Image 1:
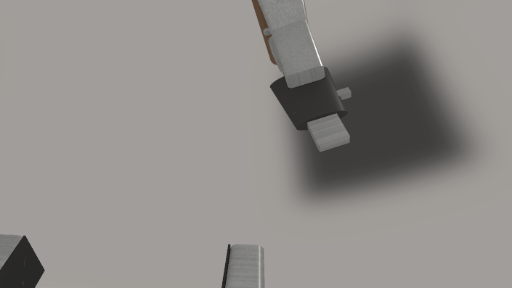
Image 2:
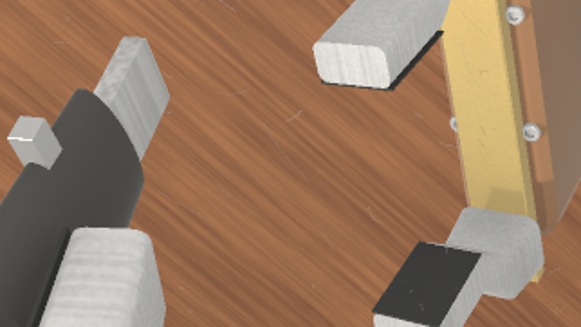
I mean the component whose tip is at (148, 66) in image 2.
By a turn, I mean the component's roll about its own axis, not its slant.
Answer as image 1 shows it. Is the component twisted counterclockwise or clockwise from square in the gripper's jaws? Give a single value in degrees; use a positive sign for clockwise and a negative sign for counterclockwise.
+7
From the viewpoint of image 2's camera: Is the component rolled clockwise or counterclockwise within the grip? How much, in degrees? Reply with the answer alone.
counterclockwise, 7°
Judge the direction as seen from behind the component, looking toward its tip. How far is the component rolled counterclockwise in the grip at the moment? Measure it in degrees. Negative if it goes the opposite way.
+7
